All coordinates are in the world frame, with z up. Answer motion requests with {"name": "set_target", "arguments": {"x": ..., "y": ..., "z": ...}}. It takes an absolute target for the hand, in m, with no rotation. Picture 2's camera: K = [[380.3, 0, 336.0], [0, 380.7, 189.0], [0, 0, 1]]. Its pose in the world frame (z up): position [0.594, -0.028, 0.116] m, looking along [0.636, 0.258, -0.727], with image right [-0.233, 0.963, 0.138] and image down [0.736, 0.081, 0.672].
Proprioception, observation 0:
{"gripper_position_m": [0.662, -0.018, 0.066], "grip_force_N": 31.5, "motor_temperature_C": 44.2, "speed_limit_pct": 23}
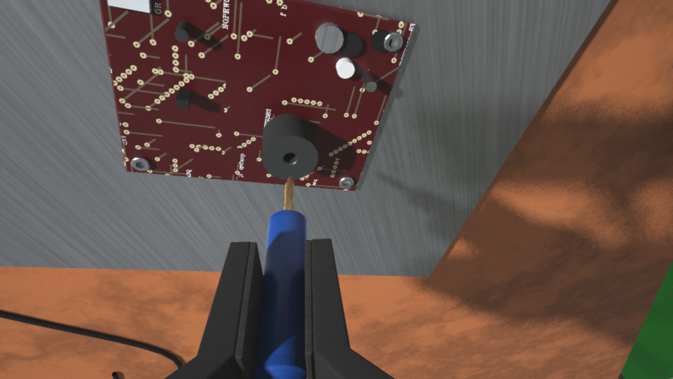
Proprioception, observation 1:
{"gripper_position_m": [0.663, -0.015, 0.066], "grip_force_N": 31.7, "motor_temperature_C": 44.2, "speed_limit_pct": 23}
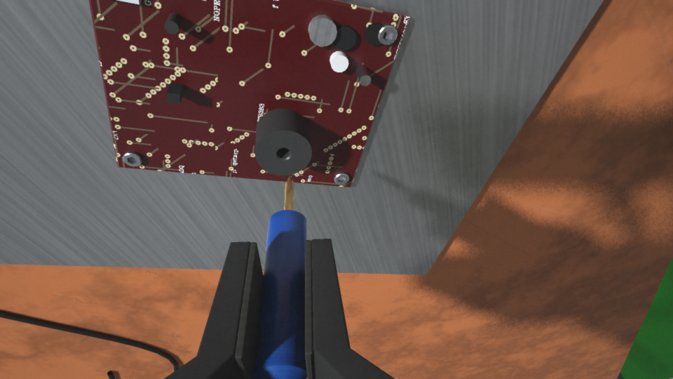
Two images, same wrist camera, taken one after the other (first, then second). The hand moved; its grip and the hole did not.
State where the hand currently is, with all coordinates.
[0.663, -0.015, 0.066]
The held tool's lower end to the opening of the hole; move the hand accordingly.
{"name": "set_target", "arguments": {"x": 0.663, "y": -0.016, "z": 0.055}}
